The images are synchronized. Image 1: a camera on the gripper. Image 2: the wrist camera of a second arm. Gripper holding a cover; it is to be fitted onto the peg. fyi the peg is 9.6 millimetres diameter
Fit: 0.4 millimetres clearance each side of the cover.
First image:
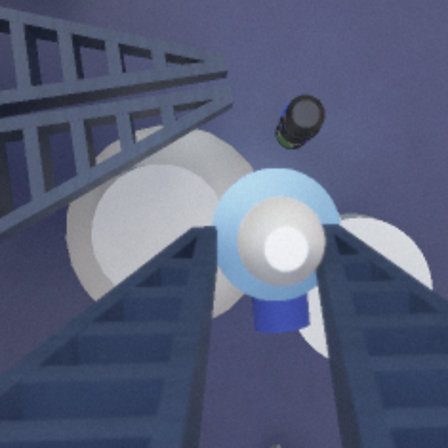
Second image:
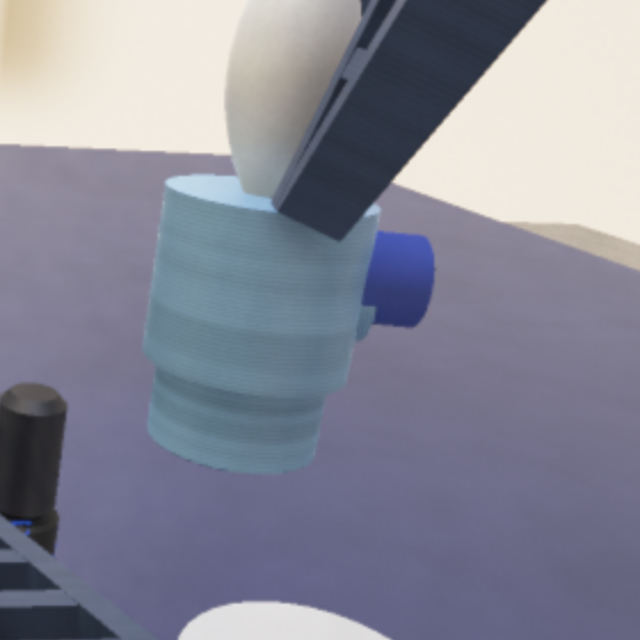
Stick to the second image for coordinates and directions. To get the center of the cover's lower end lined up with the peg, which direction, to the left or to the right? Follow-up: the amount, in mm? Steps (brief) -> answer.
Lower end at (229, 440), peg at (34, 391)
Gap along the axis ≈ 0.5 mm
Pushed straight on, it lands at (228, 443)
Its miss has a component of 199.4 px to the right
Scale that way ≈ 7.58 px/mm
Offset = 199.4 / 7.58 = 26.3 mm
So: 26.3 mm left

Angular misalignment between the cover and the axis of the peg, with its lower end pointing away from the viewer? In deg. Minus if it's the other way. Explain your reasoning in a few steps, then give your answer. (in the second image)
If it were straight, the cover would be seen about 67° from end-on
It's seen about 69° from end-on
Its back end leans 69 - 67 = 2° away from the viewer, so its lower end points toward the viewer
So: -2

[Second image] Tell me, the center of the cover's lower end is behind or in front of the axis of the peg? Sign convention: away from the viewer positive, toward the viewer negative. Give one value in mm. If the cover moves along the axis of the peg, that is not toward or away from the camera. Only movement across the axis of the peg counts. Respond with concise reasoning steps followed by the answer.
Lower end at (229, 440), peg at (34, 391)
Gap along the axis ≈ 0.5 mm
Pushed straight on, it lands at (228, 443)
Its miss has a component of 21.5 px toward the viewer
Scale that way ≈ 2.87 px/mm
Offset = 21.5 / 2.87 = 7.5 mm
So: -7.5

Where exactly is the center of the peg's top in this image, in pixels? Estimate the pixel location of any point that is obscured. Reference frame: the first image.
(305, 113)

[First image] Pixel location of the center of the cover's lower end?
(269, 223)

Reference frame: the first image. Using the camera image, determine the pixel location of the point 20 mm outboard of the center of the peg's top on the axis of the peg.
(311, 105)

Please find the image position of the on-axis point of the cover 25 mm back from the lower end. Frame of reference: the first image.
(274, 231)

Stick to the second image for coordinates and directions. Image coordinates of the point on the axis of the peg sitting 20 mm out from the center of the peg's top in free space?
(50, 252)

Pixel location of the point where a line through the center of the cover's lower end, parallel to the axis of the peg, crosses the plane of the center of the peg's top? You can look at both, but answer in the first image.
(269, 223)
